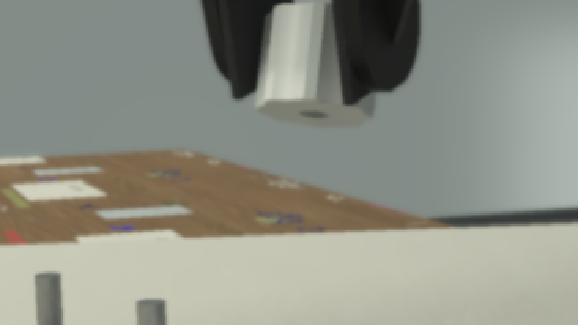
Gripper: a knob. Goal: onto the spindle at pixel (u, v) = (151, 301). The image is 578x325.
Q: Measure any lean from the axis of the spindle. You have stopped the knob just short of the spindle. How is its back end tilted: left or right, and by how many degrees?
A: Right, 8°
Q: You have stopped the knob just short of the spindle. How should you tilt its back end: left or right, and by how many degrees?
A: Left, 8°
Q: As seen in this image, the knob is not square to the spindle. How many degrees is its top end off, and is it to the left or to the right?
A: 8 degrees, to the right
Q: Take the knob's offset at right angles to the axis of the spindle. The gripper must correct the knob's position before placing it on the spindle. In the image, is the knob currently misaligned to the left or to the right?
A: To the right
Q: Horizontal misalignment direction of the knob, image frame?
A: right
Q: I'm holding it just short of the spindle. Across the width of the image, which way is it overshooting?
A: To the right.
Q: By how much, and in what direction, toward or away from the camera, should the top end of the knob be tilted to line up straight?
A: 16° toward the camera
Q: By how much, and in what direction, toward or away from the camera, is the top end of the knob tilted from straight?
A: 16° away from the camera
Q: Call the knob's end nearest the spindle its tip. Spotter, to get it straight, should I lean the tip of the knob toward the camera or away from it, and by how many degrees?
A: Away from the camera, 16°
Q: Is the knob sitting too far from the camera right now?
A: Yes
